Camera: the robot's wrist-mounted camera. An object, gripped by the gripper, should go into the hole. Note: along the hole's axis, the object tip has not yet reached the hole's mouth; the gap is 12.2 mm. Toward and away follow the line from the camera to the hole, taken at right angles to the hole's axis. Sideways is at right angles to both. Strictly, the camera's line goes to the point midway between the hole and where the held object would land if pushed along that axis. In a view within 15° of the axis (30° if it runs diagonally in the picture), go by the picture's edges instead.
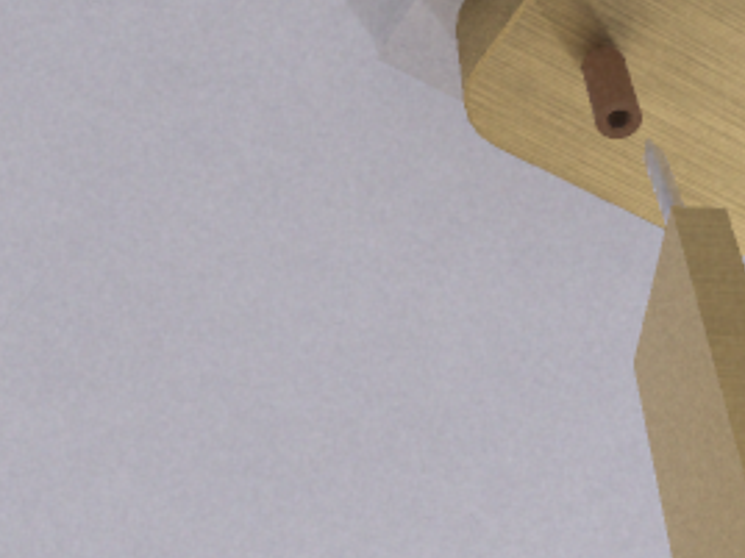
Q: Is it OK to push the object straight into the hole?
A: No. Shift the object 3 mm to the left and 5 mm further from the camera. Then slide it straight in.
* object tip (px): (647, 139)
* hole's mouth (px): (618, 120)
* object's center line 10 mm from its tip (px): (665, 189)
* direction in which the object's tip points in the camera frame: [-0.01, -0.63, 0.78]
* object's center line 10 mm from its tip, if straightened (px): (663, 189)
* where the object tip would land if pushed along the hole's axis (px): (630, 85)
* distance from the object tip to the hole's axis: 6 mm
